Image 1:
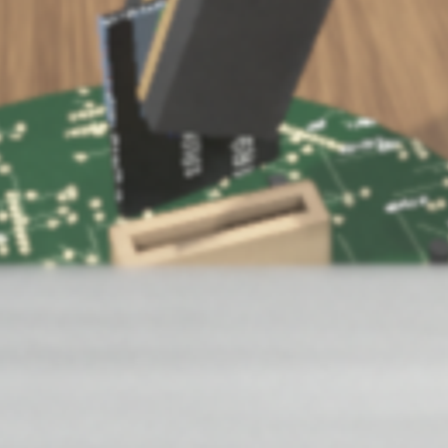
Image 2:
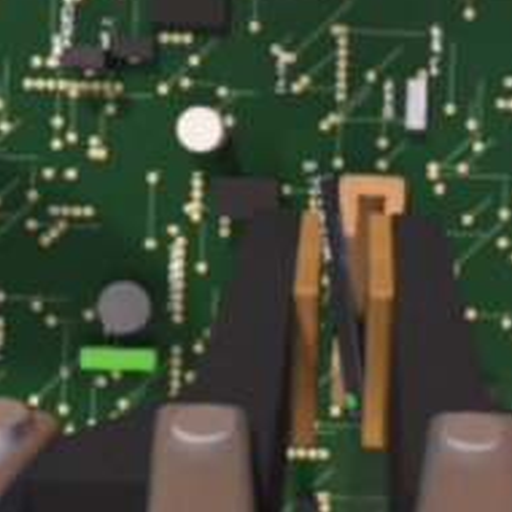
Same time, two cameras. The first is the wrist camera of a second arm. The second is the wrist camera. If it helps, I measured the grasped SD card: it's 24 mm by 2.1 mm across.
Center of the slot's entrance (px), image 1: [220, 223]
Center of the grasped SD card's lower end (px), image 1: [201, 186]
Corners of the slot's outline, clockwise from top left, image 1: [128, 235], [300, 193], [309, 211], [135, 254]
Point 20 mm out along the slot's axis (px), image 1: [216, 112]
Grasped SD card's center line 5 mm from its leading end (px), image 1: [199, 157]
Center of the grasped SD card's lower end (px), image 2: [341, 272]
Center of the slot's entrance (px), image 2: [367, 292]
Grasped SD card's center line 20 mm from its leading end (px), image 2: [340, 285]
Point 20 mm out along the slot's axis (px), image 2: [368, 310]
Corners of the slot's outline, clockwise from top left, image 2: [357, 194], [386, 195], [378, 390], [349, 389]
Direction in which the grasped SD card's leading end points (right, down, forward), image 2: [-0.05, -0.03, 1.00]
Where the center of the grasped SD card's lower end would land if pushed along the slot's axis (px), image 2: [342, 264]
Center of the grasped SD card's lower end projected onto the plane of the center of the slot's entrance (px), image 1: [203, 246]

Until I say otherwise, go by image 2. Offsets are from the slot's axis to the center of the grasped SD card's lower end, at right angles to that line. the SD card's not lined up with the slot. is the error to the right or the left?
to the left

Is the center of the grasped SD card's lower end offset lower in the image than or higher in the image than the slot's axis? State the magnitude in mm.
3.6 mm higher

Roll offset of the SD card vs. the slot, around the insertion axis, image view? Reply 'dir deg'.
ccw 10

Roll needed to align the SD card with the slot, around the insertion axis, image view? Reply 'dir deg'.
cw 10

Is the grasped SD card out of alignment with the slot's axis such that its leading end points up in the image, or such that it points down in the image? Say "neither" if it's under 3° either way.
neither

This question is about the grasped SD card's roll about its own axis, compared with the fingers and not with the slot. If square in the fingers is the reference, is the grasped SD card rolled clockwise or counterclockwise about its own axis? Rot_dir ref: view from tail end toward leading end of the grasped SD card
Counterclockwise

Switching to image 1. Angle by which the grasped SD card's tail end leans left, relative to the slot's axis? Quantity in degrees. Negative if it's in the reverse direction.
1
